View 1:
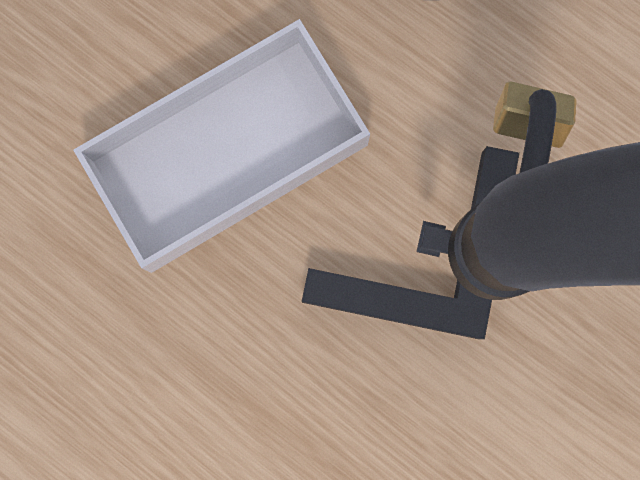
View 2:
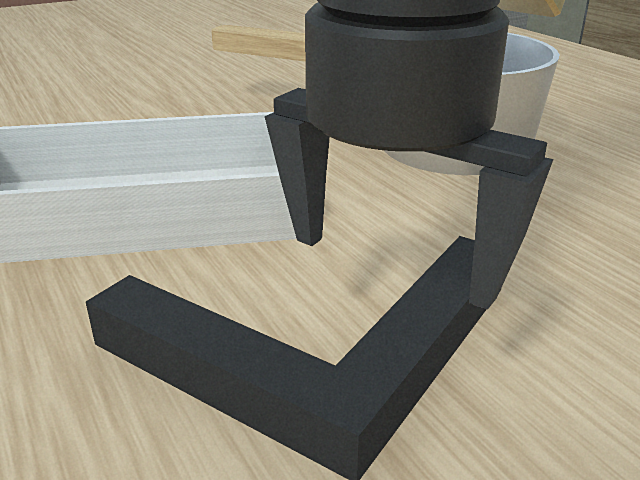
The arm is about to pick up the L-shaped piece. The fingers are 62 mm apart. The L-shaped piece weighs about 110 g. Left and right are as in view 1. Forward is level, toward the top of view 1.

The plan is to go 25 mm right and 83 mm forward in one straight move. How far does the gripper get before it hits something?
All the way
